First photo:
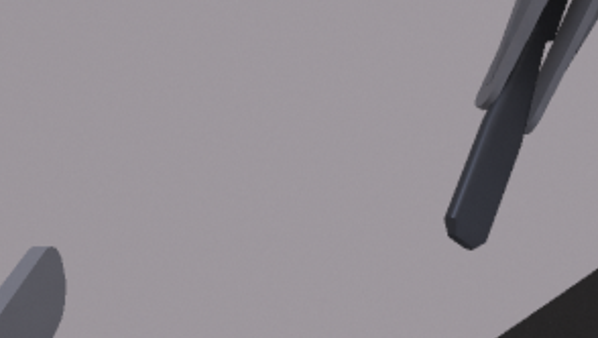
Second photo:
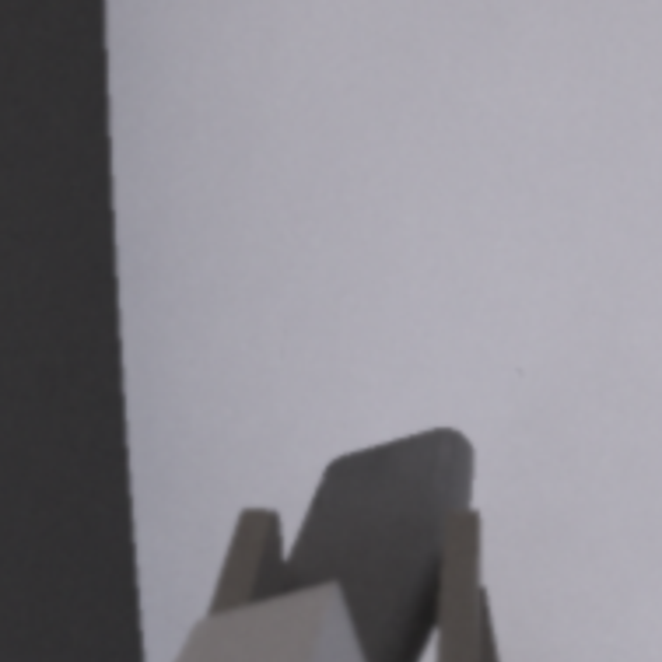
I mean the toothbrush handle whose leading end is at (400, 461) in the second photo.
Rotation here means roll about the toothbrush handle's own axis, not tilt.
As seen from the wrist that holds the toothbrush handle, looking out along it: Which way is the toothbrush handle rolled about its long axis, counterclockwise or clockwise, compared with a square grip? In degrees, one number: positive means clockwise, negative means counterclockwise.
-16.7
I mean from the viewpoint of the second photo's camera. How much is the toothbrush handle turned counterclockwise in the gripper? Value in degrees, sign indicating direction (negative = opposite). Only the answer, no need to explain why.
16.7
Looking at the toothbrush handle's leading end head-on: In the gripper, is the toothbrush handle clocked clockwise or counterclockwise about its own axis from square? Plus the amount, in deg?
clockwise, 16.7°
